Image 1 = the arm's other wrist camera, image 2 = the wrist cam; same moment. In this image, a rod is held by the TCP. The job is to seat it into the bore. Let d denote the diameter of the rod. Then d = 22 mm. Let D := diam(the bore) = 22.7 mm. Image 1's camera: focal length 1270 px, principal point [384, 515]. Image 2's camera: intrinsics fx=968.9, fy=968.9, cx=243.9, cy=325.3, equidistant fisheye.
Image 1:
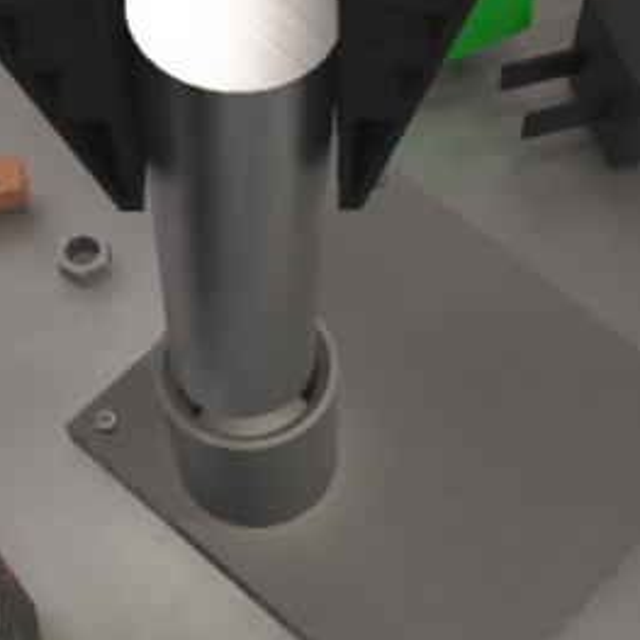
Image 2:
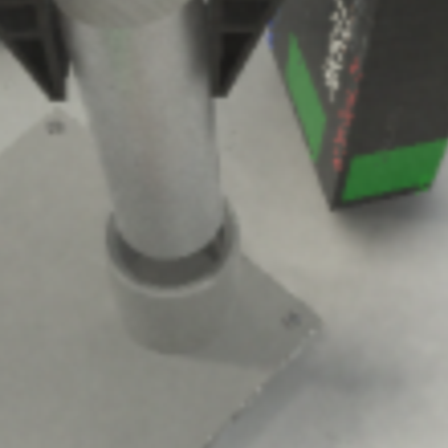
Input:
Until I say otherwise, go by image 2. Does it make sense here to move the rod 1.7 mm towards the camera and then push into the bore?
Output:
No. Tilt the rod's rear end 3° right, pivoting on its tip. Then make that move, and slide it straight in.
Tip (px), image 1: [242, 354]
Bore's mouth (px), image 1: [246, 366]
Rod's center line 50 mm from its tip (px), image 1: [238, 139]
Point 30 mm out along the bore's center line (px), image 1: [232, 258]
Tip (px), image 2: [169, 210]
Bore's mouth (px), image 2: [169, 233]
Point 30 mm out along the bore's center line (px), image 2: [164, 155]
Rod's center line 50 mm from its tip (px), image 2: [141, 58]
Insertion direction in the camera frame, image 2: [-0.04, 0.38, 0.92]
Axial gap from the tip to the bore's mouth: 6.7 mm
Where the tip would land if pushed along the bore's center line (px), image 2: [170, 226]
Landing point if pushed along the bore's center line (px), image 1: [245, 375]
